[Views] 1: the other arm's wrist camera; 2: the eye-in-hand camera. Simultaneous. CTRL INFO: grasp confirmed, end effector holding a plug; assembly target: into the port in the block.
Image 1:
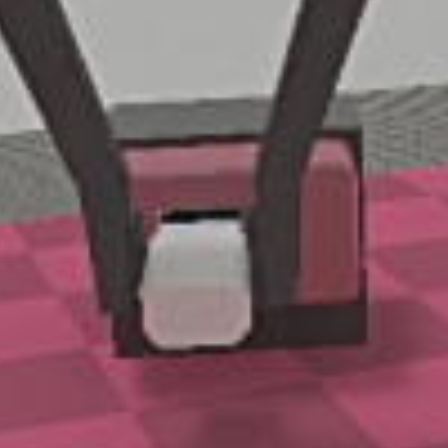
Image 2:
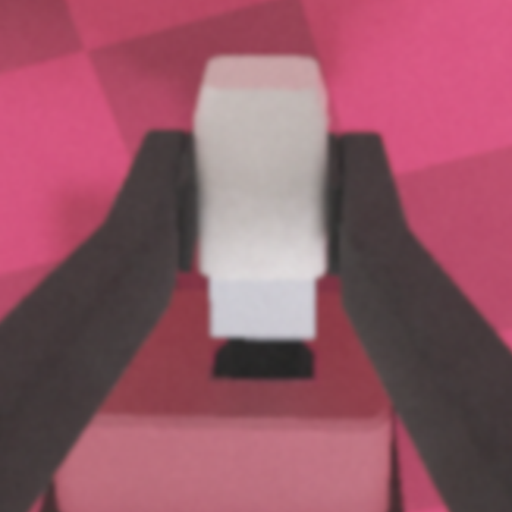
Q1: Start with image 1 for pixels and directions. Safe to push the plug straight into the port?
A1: Yes. It's lined up and straight, so guide it straight in.

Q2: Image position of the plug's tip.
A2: (200, 244)

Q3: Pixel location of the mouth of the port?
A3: (201, 233)

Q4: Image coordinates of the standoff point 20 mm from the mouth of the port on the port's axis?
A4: (199, 260)

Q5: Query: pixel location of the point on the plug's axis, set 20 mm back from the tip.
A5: (198, 273)

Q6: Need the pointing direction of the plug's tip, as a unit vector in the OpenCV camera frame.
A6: [-0.07, -0.36, 0.93]

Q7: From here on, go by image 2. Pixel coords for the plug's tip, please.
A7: (264, 318)

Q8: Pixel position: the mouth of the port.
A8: (264, 357)

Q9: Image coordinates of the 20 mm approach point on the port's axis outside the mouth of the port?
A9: (263, 259)

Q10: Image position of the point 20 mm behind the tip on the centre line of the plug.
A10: (263, 217)

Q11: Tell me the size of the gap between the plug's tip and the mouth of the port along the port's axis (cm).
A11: 0.81

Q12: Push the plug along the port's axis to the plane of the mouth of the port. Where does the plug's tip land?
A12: (264, 356)

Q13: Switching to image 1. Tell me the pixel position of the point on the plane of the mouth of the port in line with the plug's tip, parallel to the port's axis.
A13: (201, 233)
